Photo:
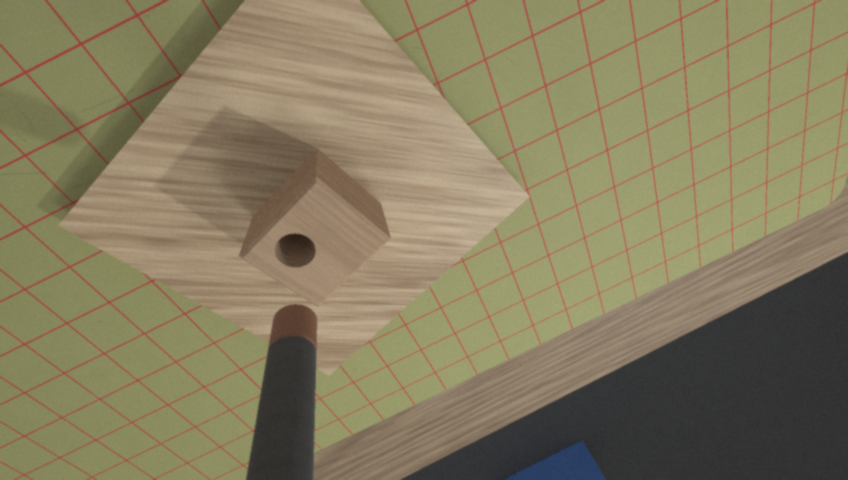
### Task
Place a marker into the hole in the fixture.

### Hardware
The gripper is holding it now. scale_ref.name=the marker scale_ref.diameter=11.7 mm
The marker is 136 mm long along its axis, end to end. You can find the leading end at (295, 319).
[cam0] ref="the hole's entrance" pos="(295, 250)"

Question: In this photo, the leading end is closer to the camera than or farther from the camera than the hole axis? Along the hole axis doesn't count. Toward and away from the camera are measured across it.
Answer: Farther

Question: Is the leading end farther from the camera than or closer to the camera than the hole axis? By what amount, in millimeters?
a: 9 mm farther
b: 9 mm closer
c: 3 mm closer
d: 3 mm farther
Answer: d

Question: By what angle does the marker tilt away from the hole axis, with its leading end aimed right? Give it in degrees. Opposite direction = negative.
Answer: 0.0

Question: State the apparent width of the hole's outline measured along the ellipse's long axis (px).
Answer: 41

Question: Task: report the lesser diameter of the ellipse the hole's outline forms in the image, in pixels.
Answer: 34

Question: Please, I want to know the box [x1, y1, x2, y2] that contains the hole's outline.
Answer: [274, 233, 315, 267]

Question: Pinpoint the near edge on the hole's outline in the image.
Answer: (297, 233)

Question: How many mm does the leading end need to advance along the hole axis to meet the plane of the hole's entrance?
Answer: 32 mm

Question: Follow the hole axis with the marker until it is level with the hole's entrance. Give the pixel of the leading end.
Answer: (301, 259)
